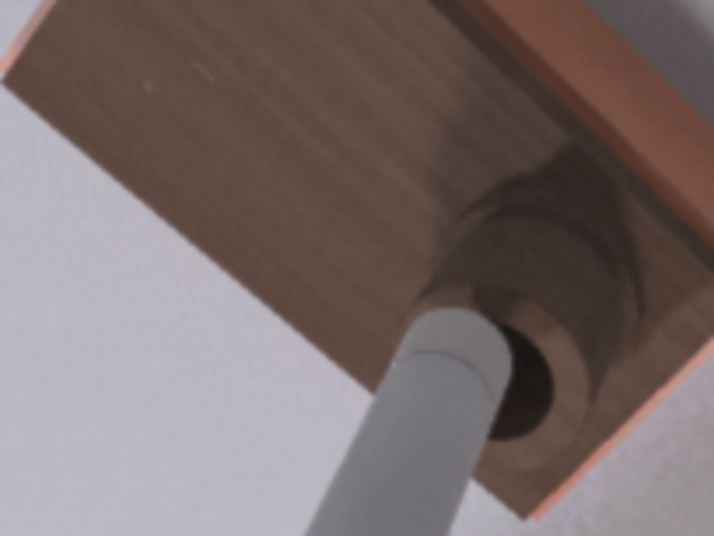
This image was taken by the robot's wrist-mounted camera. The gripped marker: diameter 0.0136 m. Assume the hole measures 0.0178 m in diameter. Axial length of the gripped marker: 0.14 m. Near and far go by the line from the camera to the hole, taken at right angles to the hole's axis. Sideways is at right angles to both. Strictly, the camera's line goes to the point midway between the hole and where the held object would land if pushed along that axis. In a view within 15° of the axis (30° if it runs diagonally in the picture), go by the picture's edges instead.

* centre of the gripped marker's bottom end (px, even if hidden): (459, 354)
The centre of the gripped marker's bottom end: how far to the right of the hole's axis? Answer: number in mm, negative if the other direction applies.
-5.0
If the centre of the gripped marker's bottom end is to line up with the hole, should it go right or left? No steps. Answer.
right
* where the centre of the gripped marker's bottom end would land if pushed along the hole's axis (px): (479, 321)
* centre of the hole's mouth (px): (489, 381)
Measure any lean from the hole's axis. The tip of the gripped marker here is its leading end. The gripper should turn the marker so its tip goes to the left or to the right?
So the tip goes to the right.
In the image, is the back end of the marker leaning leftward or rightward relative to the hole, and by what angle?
Rightward, 3.8°
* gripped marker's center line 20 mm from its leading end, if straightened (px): (416, 422)
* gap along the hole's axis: 10.8 mm
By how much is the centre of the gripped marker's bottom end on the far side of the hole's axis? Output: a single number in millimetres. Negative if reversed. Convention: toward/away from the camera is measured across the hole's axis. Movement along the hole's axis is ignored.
-6.9
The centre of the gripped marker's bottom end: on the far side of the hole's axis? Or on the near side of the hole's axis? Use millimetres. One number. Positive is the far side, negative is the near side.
-6.9
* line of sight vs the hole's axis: 28.6°
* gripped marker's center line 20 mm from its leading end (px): (426, 428)
